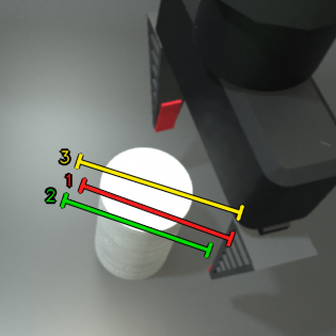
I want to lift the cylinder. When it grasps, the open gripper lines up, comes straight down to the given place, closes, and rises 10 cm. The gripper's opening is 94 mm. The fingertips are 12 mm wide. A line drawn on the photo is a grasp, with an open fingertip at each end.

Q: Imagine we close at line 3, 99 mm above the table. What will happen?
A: The fingers miss it, and close on air.
